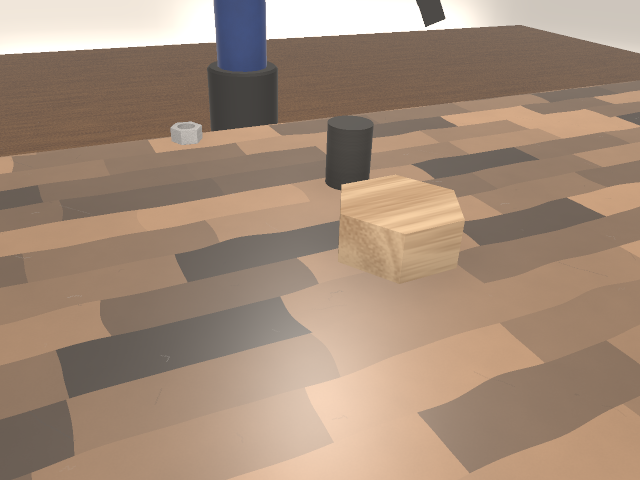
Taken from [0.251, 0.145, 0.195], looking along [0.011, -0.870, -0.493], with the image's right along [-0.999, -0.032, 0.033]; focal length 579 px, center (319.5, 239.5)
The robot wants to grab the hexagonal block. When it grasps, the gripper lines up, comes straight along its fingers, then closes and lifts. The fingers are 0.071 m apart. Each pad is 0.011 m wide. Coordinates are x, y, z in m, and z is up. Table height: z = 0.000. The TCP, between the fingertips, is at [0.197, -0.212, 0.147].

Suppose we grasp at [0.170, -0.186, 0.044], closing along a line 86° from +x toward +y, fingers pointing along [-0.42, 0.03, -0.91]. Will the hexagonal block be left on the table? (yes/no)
yes
